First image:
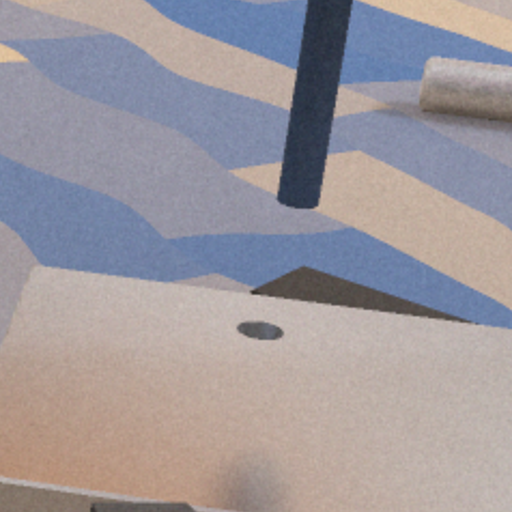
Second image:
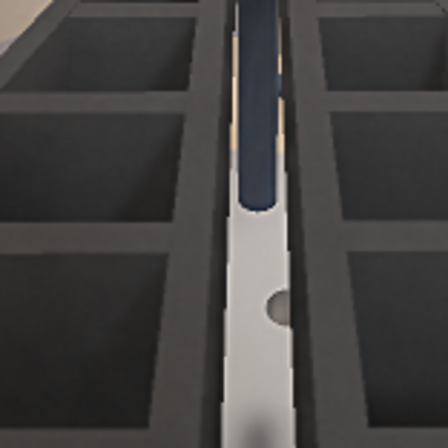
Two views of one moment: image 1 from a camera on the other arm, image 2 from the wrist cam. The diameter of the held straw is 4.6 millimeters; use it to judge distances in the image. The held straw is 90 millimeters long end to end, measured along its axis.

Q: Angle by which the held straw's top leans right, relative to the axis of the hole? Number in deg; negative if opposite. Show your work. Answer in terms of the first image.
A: Leading end at (297, 201)
10 mm back along its center line: (312, 112)
If it were straight, that would be at (312, 112)
The difference has a component of 0.0 px left
At about 9.47 px/mm, that's 0.0 / 9.47 = 0.0 mm
Its top leans asin(0.0 / 10) = 0° that way
=> 0
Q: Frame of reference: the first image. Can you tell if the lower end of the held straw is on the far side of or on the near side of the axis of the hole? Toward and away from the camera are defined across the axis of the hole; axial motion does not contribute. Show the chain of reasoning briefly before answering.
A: The first image: leading end at (297, 201), hole at (260, 330)
The second image: leading end at (257, 197), hole at (288, 307)
Let g be the gap along the axis, d the offset away from the first image's camera, and s the offset to the right in the first image
s ≈ 1.8 mm
In the first image it looks 14.5 mm out along the axis: 0.92 g + 0.38 d = 14.5
In the second image it looks -3.6 mm across the axis (right is positive): 1.0 d - 0.06 s = -3.6
Solving: g = 17.2 mm, d = -3.5 mm
=> near side
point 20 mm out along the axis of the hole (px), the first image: (286, 163)
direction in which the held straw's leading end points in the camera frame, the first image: [-0.07, 0.88, 0.46]
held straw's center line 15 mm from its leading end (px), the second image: (257, 83)
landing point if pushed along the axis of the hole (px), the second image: (258, 318)
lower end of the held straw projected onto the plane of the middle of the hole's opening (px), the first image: (274, 344)
